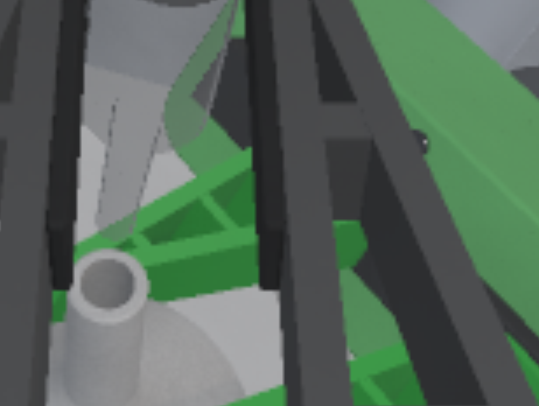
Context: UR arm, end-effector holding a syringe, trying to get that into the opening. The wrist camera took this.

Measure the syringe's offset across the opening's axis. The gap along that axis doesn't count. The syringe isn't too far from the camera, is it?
Yes, it is.

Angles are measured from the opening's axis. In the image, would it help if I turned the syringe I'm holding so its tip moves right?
Yes
